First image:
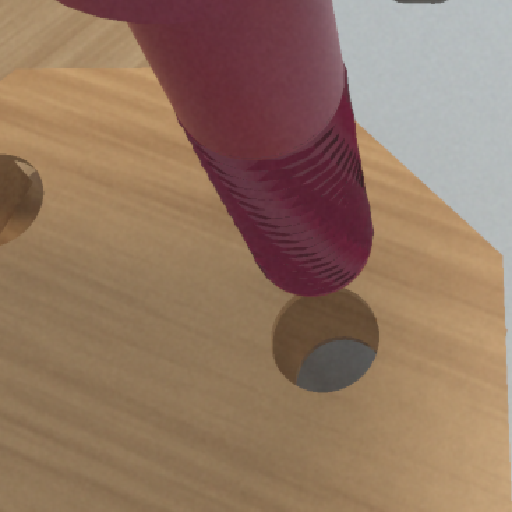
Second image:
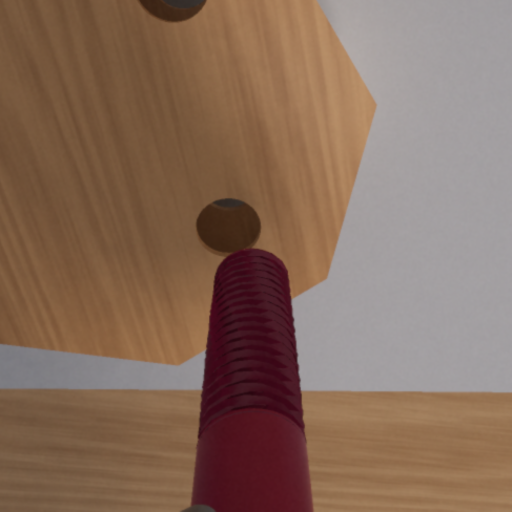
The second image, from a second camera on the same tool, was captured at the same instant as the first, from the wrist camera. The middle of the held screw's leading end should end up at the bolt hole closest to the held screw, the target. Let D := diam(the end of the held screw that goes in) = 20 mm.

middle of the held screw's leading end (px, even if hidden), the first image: (313, 240)
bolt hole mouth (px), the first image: (324, 337)
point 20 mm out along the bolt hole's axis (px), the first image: (313, 306)
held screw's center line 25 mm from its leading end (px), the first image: (294, 183)
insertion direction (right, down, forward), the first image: [0.02, 0.44, 0.90]
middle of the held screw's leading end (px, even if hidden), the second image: (251, 279)
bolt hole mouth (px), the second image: (228, 228)
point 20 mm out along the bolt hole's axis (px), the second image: (228, 258)
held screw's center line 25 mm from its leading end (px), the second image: (251, 338)
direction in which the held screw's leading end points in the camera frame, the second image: [-0.06, -0.41, 0.91]
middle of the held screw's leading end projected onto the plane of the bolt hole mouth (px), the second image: (247, 221)
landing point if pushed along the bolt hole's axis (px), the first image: (333, 305)
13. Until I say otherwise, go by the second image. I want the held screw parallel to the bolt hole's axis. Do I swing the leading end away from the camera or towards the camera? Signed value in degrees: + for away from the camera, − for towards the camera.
1
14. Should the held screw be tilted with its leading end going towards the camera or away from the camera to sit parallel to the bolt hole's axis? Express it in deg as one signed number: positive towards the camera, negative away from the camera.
-1
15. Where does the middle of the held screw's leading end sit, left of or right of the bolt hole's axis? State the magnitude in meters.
0.0061 m right
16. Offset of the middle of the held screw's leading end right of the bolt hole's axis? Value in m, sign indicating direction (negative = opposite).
0.0061
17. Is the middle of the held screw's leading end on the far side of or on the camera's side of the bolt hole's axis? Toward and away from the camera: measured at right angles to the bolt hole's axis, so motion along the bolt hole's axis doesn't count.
camera's side
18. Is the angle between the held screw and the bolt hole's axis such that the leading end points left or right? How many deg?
2° right
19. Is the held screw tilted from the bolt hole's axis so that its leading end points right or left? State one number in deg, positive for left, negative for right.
-2
